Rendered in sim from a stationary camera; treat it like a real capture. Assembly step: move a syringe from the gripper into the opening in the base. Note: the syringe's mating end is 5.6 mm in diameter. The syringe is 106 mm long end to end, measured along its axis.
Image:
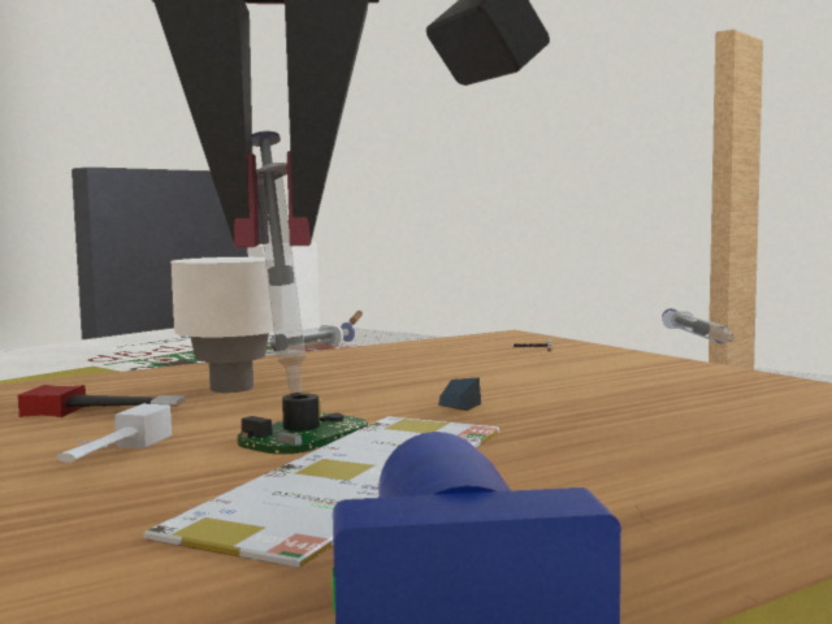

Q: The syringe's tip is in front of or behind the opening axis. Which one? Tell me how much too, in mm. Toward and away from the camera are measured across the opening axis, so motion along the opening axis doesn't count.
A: Unclear from this view: somewhere between 2.0 mm in front and 9.0 mm behind. A closer look or another angle would help.
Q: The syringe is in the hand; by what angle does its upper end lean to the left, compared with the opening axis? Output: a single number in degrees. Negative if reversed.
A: 5
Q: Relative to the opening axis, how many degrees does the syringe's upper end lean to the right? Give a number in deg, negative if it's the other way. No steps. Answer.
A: -5
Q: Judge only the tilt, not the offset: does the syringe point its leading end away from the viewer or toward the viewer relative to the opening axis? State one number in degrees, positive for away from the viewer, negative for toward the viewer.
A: -17
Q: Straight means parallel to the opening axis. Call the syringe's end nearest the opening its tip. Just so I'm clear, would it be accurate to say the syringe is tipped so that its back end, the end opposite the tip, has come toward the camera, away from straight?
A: No
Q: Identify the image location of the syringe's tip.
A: (295, 393)
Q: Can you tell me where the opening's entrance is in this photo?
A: (300, 397)
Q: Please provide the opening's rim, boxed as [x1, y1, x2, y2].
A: [291, 395, 308, 398]
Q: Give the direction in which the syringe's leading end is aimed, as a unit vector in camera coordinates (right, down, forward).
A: [0.15, 0.97, -0.17]
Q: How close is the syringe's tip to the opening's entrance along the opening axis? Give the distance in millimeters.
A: 0.8 mm
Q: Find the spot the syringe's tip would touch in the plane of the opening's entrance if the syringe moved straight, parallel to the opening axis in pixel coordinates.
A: (295, 395)
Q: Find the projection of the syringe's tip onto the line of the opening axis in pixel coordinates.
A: (300, 394)
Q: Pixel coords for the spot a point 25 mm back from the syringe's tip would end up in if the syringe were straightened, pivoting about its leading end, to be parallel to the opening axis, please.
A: (293, 329)
